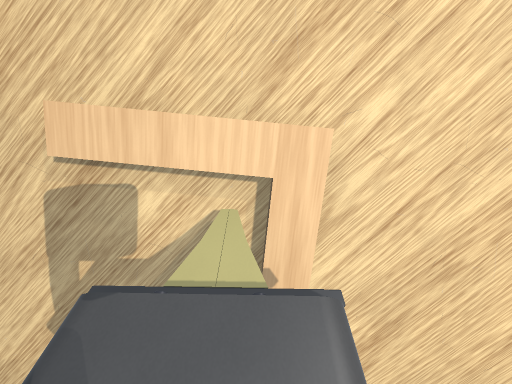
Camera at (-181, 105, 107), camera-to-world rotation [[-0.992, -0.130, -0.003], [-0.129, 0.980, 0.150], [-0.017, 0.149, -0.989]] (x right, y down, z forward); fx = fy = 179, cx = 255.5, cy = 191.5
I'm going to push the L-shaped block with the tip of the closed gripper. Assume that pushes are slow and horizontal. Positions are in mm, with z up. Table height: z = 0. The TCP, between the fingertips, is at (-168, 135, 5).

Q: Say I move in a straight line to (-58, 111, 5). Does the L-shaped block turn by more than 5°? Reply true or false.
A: false

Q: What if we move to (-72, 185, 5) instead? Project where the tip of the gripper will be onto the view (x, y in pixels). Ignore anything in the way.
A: (69, 270)
